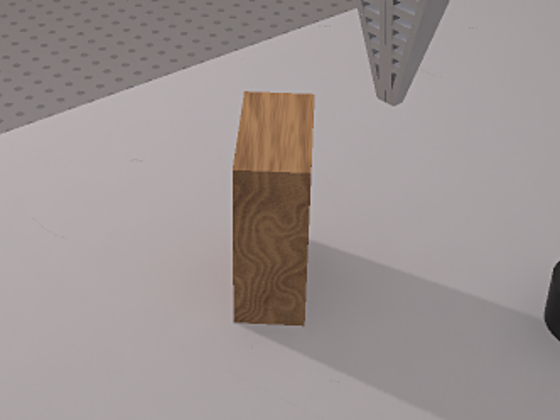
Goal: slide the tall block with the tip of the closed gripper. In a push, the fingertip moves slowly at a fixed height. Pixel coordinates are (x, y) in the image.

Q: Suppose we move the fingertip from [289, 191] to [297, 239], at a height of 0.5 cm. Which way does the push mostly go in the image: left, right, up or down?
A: down

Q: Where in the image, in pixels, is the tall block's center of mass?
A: [274, 207]

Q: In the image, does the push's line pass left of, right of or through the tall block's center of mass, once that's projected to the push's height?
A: Right of it

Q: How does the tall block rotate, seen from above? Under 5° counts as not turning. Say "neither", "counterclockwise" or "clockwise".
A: clockwise
